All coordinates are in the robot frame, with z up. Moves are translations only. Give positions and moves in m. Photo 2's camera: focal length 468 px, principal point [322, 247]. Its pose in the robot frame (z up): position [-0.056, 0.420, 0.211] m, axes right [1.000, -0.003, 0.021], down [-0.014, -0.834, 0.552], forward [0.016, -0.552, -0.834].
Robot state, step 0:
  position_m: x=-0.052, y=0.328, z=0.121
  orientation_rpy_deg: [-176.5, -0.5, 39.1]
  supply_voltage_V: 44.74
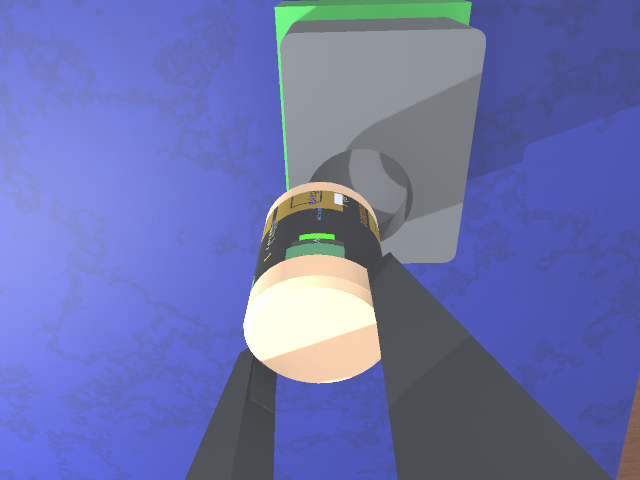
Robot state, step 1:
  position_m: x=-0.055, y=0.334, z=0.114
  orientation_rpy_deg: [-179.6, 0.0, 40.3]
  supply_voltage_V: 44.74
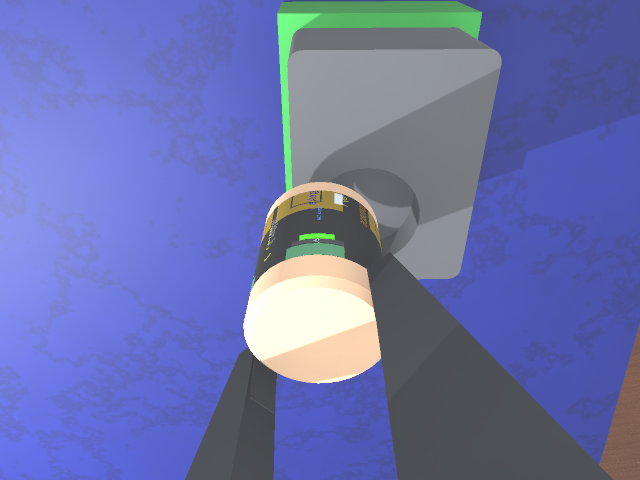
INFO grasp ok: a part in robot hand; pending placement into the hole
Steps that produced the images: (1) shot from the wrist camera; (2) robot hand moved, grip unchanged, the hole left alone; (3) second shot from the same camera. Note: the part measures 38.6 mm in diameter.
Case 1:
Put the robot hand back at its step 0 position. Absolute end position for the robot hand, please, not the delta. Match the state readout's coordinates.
x=-0.052, y=0.328, z=0.121
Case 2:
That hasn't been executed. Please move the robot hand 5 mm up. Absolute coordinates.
x=-0.055, y=0.334, z=0.119
